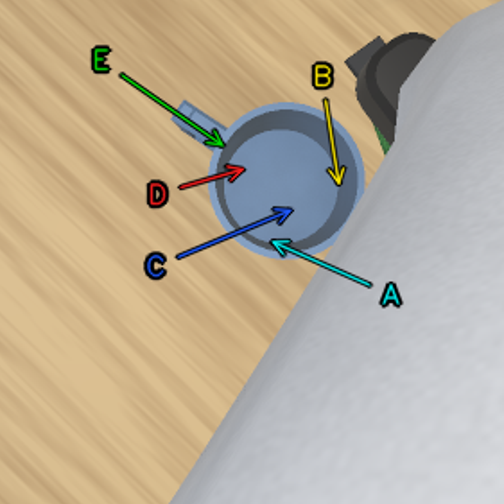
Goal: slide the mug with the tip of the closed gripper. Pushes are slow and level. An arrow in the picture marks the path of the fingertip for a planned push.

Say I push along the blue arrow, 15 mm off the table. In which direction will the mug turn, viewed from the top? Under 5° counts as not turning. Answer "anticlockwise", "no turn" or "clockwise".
anticlockwise

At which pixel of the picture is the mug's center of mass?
[273, 177]

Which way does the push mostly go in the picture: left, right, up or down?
right

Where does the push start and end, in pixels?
From [178, 257] to [290, 210]
